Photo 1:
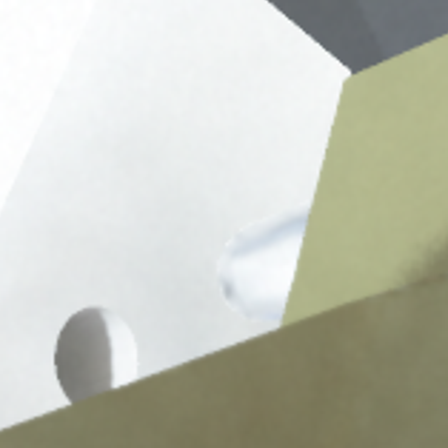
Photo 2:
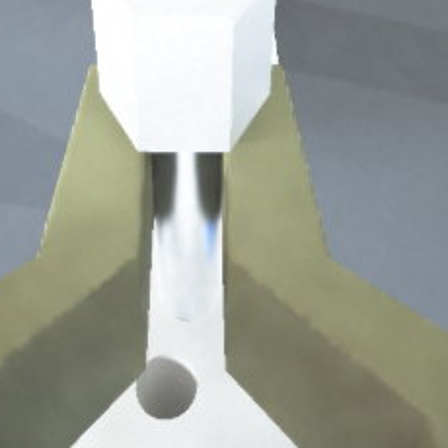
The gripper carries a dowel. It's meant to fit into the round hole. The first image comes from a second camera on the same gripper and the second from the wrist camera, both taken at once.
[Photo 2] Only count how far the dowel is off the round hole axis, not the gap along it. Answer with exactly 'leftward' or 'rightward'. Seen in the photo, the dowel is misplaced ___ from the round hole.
rightward

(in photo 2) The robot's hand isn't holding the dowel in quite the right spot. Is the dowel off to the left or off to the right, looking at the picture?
It's off to the right.

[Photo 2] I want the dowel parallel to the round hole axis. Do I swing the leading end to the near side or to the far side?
Far side

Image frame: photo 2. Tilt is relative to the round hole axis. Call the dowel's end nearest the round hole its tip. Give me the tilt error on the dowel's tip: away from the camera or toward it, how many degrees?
Toward the camera, 2.9°

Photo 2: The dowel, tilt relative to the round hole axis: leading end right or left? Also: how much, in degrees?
Left, 7.1°

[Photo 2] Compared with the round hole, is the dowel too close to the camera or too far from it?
Too far
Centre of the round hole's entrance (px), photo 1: [97, 359]
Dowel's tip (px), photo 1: [229, 284]
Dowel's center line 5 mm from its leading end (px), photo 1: [284, 263]
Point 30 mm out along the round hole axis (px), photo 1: [420, 232]
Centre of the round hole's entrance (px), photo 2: [166, 386]
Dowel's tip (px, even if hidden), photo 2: [189, 305]
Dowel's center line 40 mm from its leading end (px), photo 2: [184, 46]
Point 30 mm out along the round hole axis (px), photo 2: [124, 248]
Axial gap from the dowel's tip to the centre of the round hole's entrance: 8 mm
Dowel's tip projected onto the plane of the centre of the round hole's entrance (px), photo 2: [196, 337]
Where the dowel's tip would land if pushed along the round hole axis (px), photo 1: [156, 313]
